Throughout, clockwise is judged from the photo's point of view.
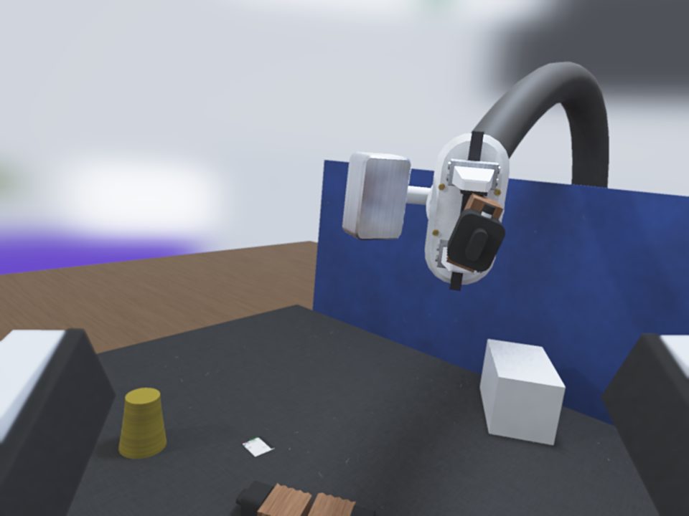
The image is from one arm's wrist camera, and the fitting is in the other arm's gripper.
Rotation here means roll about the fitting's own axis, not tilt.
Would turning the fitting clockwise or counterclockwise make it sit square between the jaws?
counterclockwise

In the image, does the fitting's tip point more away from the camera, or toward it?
toward
